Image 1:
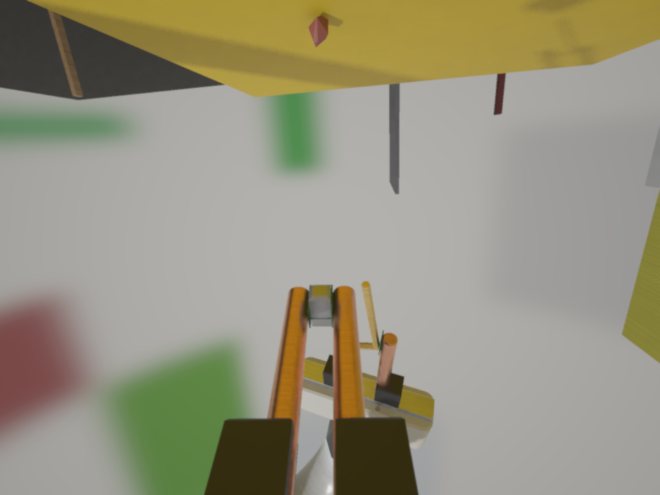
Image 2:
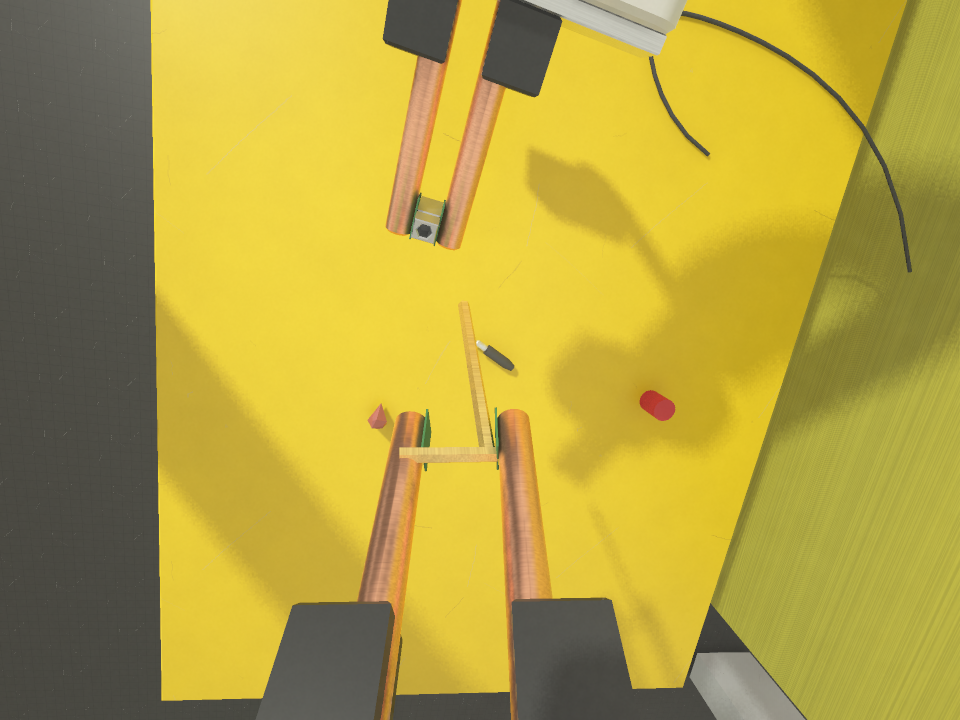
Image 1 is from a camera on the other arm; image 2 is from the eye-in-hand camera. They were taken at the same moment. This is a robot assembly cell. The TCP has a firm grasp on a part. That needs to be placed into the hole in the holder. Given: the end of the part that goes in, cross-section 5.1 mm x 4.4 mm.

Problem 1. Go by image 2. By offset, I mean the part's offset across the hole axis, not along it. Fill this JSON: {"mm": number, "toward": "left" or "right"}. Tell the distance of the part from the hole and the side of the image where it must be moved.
{"mm": 20.7, "toward": "left"}

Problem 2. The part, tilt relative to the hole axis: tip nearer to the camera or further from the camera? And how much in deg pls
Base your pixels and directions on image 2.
0 degrees

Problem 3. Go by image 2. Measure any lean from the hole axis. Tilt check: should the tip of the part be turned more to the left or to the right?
right

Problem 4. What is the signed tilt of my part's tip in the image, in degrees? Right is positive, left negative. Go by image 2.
-9°

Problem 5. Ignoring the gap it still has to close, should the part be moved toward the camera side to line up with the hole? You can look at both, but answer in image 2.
Yes

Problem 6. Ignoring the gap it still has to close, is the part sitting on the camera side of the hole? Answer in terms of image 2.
No

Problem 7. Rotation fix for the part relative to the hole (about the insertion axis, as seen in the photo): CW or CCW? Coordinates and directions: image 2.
CW

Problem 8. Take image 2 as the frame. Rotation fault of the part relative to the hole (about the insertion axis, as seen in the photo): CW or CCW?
CCW
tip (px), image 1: (365, 284)
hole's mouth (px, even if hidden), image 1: (322, 319)
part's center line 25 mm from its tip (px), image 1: (369, 308)
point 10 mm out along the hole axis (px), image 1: (323, 329)
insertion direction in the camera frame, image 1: [-0.04, -0.69, -0.73]
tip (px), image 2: (463, 304)
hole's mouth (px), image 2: (424, 231)
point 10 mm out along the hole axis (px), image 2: (421, 243)
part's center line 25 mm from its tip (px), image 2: (469, 342)
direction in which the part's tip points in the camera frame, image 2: [-0.12, -0.69, 0.71]
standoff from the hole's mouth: 5.7 mm
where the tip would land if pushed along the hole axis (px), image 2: (464, 297)
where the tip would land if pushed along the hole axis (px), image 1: (366, 277)

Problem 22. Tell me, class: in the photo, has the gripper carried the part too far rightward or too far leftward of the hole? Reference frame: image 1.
It has carried it too far rightward.
